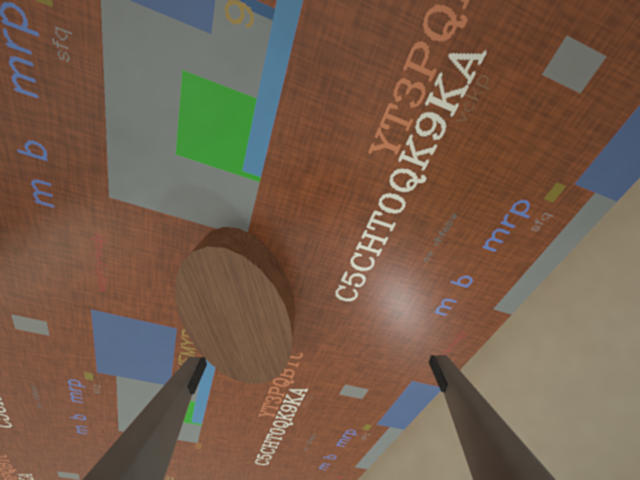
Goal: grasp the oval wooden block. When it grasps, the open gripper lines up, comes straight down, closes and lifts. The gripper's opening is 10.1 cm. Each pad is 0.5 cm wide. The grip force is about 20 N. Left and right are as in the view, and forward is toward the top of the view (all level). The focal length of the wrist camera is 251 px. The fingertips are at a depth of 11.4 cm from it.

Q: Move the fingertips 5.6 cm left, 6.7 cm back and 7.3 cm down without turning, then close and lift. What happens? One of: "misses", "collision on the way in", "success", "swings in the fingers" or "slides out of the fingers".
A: success

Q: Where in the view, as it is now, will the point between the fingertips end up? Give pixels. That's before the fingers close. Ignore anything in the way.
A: [250, 335]

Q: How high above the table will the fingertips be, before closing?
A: 0.7 cm

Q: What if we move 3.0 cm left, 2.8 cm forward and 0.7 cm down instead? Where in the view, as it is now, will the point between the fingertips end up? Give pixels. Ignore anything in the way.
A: [247, 300]

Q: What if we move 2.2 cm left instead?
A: [269, 359]

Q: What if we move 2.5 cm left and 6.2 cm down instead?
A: [281, 277]

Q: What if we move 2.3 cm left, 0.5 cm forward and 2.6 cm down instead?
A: [274, 311]

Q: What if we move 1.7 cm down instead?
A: [318, 330]

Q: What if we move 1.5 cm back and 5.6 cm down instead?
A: [318, 300]

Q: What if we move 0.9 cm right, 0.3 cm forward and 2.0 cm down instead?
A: [334, 321]

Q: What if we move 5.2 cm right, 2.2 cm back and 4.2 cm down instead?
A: [399, 322]
